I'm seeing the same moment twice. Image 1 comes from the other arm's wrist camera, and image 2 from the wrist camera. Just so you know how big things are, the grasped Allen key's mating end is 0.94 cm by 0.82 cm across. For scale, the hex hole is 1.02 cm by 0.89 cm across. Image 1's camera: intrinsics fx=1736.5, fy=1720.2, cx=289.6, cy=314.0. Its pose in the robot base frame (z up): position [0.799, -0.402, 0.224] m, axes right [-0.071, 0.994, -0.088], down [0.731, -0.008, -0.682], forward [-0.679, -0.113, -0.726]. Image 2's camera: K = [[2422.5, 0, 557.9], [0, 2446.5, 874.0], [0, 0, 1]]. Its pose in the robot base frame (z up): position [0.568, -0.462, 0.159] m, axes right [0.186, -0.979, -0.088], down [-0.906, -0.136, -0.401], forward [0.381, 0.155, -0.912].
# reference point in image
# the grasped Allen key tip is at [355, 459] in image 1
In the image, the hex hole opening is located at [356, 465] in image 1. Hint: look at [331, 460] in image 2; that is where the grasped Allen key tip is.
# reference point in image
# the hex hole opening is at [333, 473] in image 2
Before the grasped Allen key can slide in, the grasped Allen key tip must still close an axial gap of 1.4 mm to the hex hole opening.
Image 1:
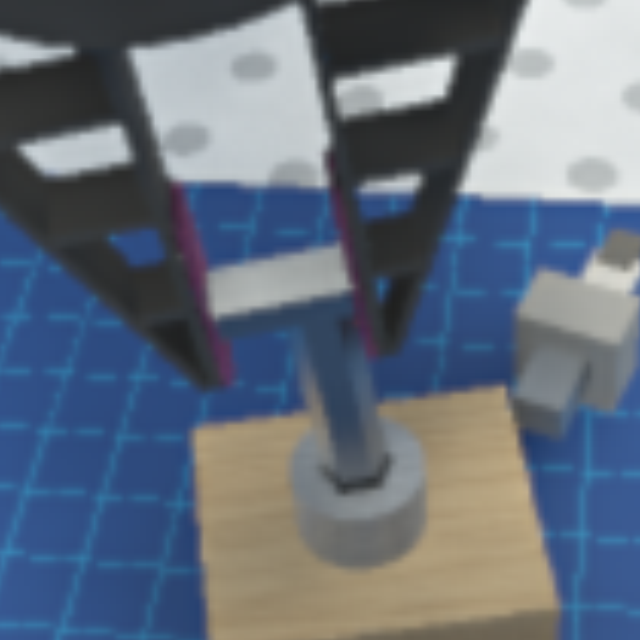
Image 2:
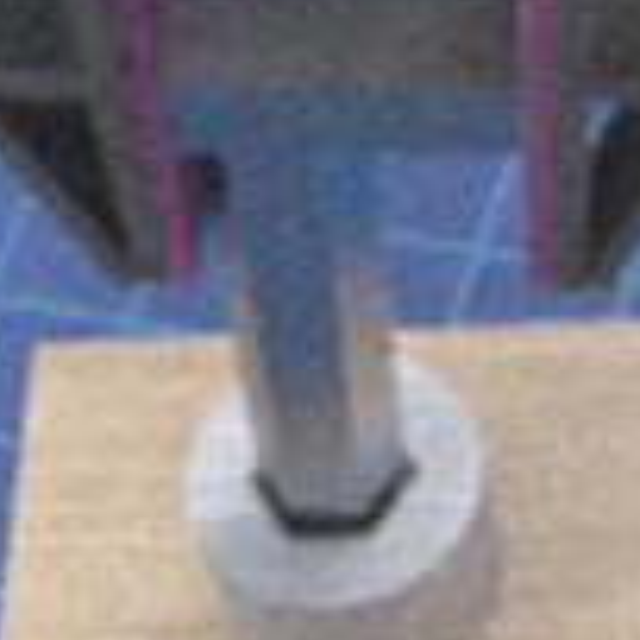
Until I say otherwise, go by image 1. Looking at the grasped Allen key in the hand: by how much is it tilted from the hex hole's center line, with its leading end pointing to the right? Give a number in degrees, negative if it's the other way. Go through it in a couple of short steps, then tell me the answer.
Leading end at [355, 459]
30 mm back along its center line: [320, 319]
If it were straight, that would be at [341, 316]
The difference has a component of 21.1 px to the left
At about 7.75 px/mm, that's 21.1 / 7.75 = 2.7 mm
Its top leans asin(2.7 / 30) = 5° that way, so its leading end points to the right
Answer: 5

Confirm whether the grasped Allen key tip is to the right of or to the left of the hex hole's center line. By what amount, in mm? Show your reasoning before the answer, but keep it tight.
Leading end at [355, 459], hex hole at [356, 465]
Gap along the axis ≈ 1.4 mm
Pushed straight in, it lands at [355, 465]
Its miss has a component of 0.7 px to the left
Scale that way ≈ 7.03 px/mm
Offset = 0.7 / 7.03 = 0.1 mm
Answer: Left, 0.1 mm
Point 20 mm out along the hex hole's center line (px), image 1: [347, 373]
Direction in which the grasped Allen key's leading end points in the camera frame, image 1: [0.18, 0.67, 0.72]
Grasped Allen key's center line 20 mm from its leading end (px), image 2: [301, 259]
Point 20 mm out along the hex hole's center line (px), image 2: [271, 275]
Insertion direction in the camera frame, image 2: [0.09, 0.40, 0.91]
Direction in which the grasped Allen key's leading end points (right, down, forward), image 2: [0.00, 0.40, 0.92]
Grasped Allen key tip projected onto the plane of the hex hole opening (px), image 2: [334, 472]
